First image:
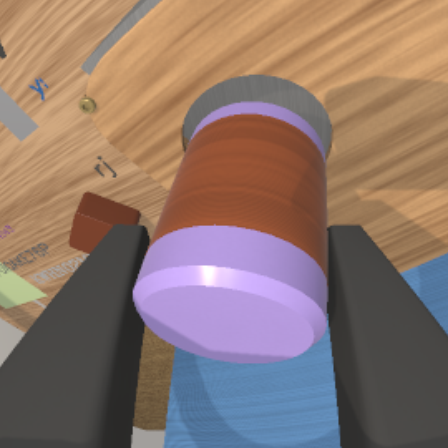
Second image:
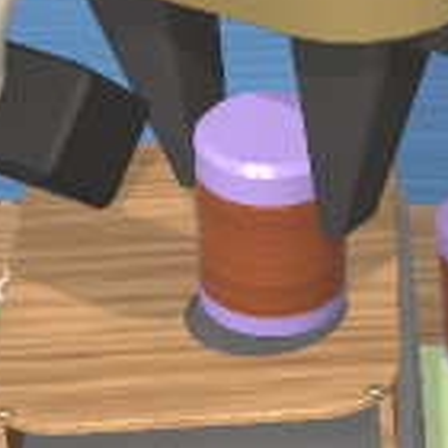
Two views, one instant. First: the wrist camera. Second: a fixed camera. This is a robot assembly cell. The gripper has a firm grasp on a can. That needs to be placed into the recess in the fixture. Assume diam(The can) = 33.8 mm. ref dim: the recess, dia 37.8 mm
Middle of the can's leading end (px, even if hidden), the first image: (257,155)
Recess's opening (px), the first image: (257,142)
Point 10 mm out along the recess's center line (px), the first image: (256,169)
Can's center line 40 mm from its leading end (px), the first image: (232,296)
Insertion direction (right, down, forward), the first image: [0.03, -0.70, 0.71]
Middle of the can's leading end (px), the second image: (272,297)
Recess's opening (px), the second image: (266,310)
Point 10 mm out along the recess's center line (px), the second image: (262,273)
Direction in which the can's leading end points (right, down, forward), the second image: [0.00, 0.80, 0.60]
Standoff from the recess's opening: 1.7 mm
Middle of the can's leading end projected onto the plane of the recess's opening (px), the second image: (273,304)
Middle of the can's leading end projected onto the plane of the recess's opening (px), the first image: (257,151)
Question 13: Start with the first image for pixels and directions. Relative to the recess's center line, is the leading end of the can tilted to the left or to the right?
Right
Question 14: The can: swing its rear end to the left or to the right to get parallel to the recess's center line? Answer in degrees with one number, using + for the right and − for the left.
6.1
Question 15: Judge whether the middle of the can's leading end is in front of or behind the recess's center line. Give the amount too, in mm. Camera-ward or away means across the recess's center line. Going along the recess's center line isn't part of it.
Behind, 2.8 mm
